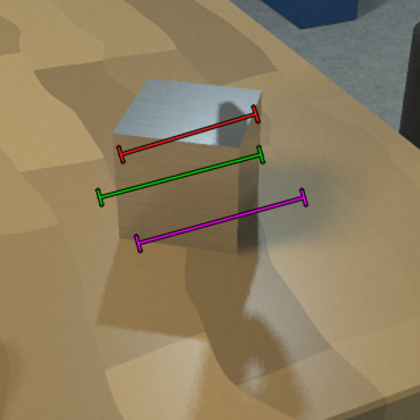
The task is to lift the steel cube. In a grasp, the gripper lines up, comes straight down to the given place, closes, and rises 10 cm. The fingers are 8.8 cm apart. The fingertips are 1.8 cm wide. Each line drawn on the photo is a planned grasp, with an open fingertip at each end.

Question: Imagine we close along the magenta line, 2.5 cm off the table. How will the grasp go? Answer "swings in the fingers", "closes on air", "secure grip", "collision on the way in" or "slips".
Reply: slips
